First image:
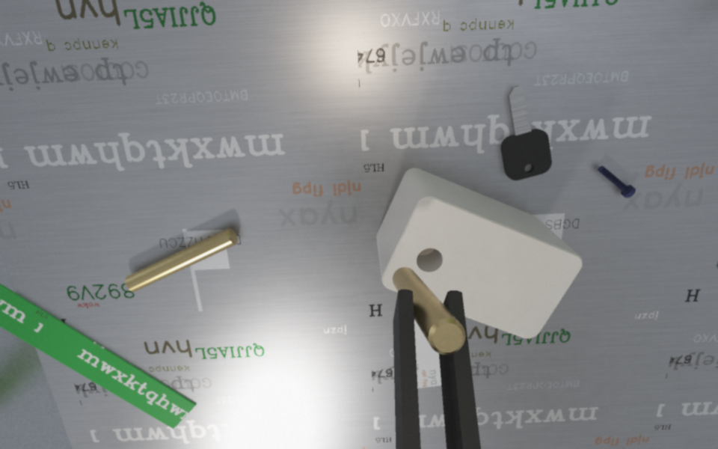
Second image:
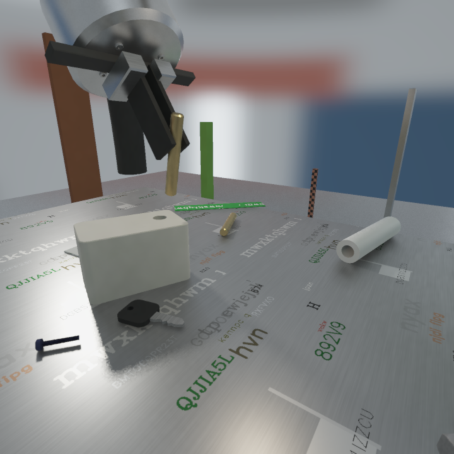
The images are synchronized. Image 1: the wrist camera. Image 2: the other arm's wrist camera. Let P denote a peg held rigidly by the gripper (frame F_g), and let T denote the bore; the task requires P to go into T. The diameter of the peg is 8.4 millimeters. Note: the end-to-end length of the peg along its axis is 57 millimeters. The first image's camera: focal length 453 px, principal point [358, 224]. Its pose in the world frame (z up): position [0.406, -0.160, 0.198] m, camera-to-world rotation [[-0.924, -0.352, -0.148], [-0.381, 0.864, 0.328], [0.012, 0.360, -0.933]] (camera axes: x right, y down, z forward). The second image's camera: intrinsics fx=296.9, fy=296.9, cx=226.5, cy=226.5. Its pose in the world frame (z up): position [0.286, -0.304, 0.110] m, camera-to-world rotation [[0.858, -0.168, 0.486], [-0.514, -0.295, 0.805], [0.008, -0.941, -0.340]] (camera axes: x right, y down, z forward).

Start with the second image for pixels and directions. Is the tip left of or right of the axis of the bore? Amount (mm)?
right, 8.9 mm

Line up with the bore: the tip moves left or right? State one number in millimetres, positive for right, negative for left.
-8.9

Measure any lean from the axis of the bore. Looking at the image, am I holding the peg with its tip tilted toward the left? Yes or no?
Yes

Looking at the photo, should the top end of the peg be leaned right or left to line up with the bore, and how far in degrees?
Left, 7°

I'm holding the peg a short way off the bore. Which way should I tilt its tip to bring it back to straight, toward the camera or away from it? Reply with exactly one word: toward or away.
toward

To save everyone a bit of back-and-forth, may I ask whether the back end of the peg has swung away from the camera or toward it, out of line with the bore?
Toward

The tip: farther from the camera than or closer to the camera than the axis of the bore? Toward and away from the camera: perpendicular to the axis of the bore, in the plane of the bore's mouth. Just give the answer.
farther
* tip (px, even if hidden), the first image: [404, 278]
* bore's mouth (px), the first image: [429, 260]
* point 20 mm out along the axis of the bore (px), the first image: [439, 285]
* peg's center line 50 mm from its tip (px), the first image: [439, 326]
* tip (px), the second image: [170, 194]
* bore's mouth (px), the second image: [159, 217]
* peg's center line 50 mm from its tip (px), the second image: [176, 125]
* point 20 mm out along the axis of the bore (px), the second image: [157, 190]
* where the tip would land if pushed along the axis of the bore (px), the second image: [171, 214]
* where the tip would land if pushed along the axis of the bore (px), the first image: [399, 259]

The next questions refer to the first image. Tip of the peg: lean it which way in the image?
Right
